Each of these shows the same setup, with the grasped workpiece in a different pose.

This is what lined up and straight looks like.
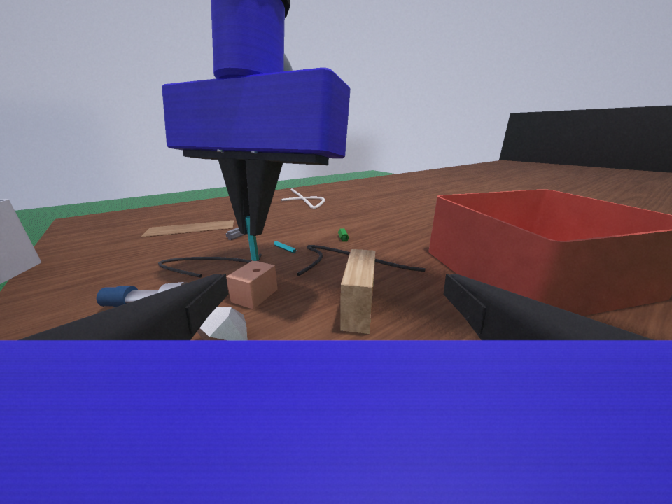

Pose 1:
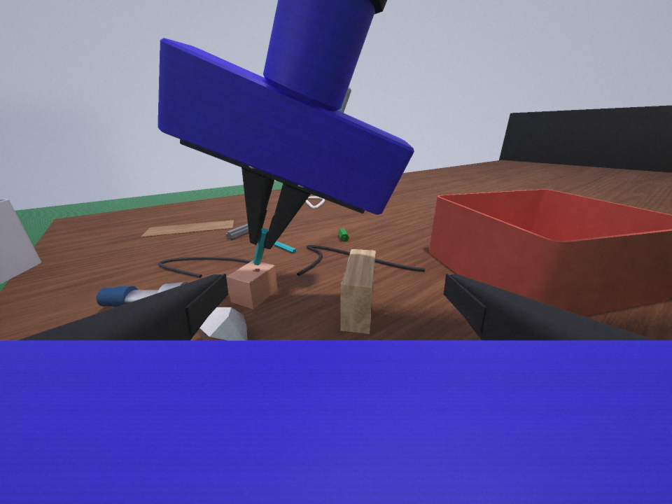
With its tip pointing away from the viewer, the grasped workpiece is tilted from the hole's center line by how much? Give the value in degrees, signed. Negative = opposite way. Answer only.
25

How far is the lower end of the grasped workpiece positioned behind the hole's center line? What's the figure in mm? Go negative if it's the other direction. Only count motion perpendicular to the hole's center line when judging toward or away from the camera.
-3.8

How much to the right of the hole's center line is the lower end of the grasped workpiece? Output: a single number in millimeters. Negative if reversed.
1.0

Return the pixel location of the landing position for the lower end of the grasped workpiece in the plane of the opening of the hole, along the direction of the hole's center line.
(258, 271)

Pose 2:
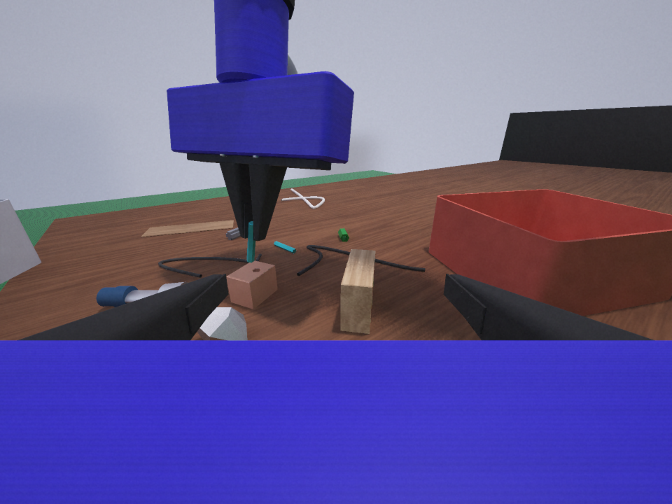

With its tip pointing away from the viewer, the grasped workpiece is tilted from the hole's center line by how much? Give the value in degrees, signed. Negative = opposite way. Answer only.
13

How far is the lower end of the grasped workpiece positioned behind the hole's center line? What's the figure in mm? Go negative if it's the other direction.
3.2

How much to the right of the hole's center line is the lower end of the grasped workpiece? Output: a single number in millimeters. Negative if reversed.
-4.4

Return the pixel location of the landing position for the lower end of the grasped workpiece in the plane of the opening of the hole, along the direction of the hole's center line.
(251, 269)

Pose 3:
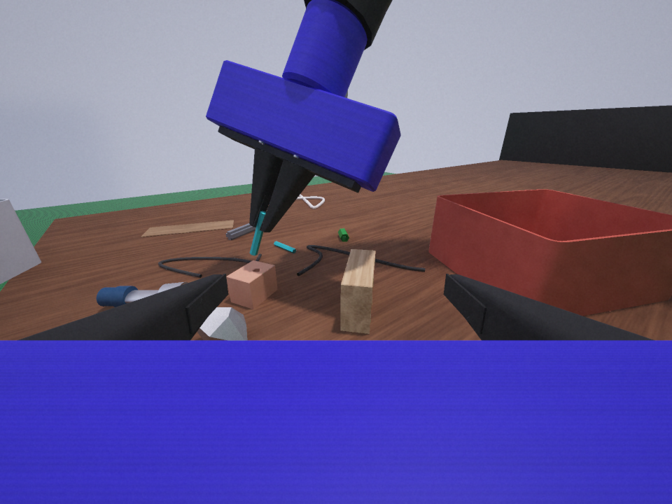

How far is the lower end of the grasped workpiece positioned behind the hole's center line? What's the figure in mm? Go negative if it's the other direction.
-0.9

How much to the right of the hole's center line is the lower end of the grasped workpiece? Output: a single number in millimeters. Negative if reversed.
-1.0

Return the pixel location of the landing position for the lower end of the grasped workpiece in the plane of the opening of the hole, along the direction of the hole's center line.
(255, 270)

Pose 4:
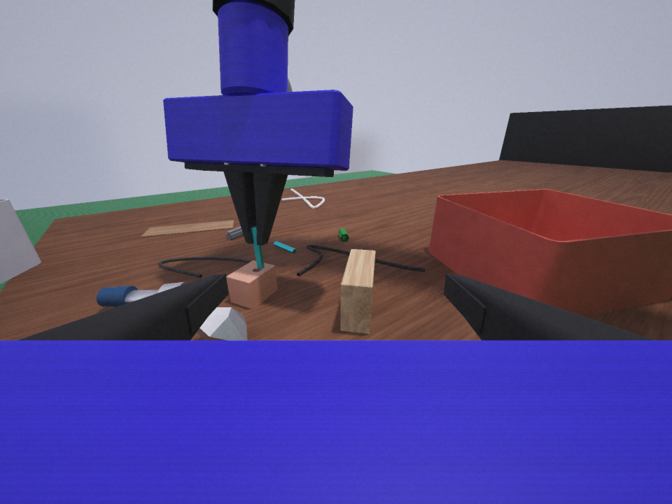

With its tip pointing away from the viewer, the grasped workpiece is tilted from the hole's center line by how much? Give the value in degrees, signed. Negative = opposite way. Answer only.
1

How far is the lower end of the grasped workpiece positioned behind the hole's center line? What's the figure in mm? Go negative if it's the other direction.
1.8

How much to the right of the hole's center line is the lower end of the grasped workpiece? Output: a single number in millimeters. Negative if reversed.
4.0

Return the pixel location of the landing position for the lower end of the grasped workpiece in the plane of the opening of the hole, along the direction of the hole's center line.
(260, 268)
